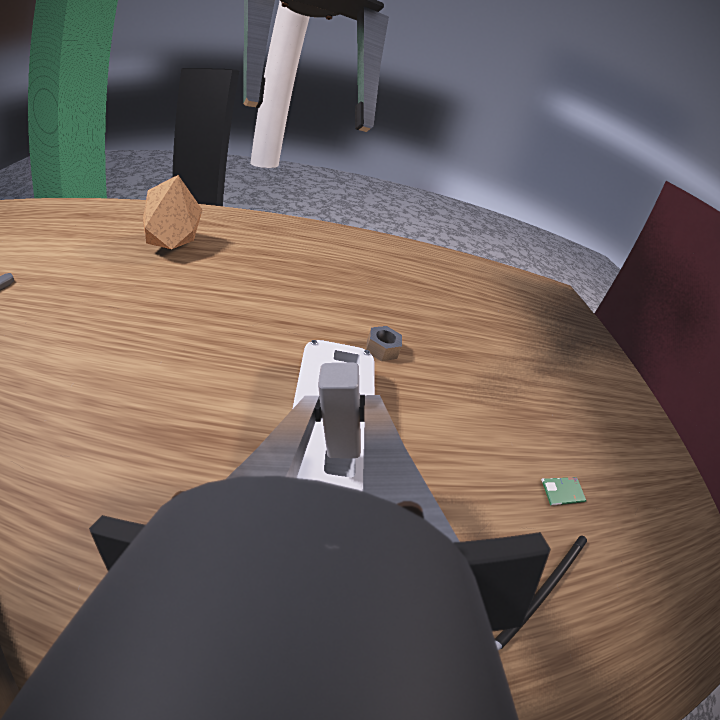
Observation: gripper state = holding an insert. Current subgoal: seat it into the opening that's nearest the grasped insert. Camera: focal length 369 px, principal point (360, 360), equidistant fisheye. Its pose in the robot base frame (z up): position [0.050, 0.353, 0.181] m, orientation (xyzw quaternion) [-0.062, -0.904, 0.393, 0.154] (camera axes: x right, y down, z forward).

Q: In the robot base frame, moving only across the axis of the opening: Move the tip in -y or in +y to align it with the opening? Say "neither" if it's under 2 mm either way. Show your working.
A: Move right ≈ 0.8 mm, along [-0.88, 0.47, 0.00]
Move away from the camera ≈ -0.3 mm, along [-0.47, -0.88, 0.00]
y: 0.8 × 0.47 + -0.3 × -0.88 = 0.6 mm
Final answer: neither
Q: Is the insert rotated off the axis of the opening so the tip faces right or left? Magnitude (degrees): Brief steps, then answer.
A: Tip at (344, 445)
30 mm back along its center line: (340, 401)
If it were straight, that would be at (358, 405)
The difference has a component of 18.3 px left
At about 2.38 px/mm, that's 18.3 / 2.38 = 7.7 mm
Its tail end leans asin(7.7 / 30) = 15° that way, so its tip points right
Final answer: 15° right
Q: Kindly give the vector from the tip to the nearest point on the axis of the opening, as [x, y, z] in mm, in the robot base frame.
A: [-0.6, 0.6, 0.0]
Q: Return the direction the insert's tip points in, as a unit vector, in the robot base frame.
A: [-0.23, 0.12, -0.97]
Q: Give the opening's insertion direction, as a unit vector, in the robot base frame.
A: [0.00, 0.00, -1.00]
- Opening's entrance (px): (340, 462)
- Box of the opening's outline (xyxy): [323, 447, 355, 478]
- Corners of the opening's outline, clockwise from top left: (325, 447), (355, 452), (355, 478), (323, 473)
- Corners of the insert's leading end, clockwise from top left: (330, 434), (360, 434), (359, 458), (328, 457)
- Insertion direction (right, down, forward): [-0.23, 0.73, 0.64]
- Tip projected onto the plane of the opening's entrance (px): (338, 461)
